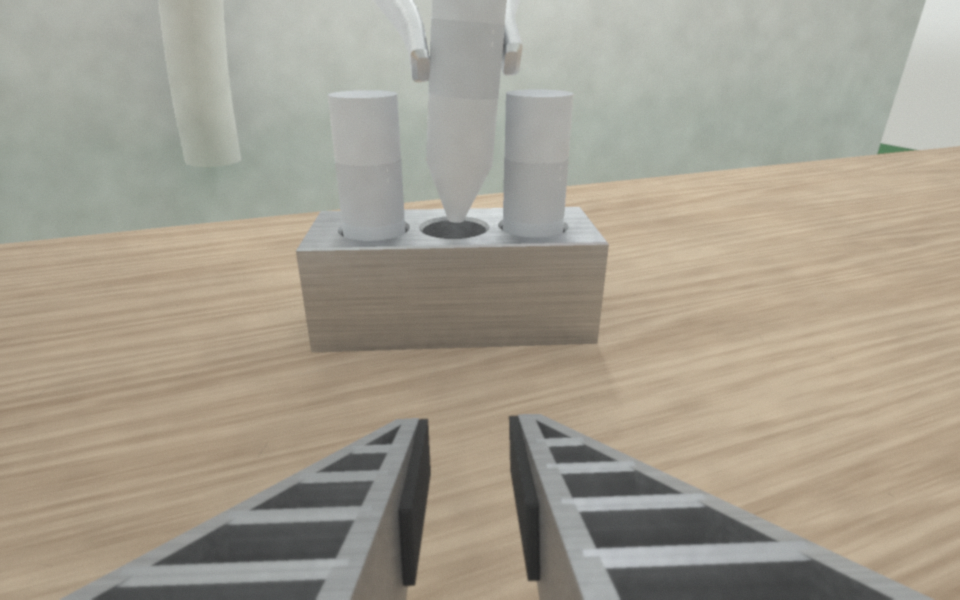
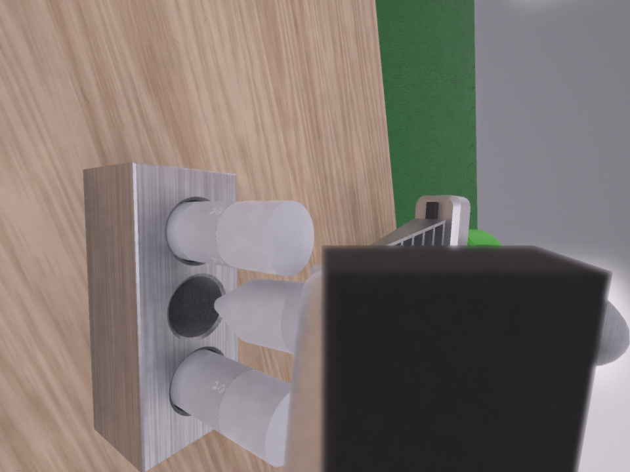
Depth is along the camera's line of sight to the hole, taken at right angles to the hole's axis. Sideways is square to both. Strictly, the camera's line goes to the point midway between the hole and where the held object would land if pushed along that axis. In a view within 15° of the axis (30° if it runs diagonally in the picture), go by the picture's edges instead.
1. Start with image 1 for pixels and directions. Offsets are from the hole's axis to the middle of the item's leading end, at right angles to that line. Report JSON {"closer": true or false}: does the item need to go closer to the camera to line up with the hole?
{"closer": false}

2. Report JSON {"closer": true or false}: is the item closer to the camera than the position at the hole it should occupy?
{"closer": true}

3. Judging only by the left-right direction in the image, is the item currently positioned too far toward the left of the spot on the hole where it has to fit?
No

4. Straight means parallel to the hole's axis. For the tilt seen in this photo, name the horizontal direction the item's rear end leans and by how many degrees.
Right, 4°
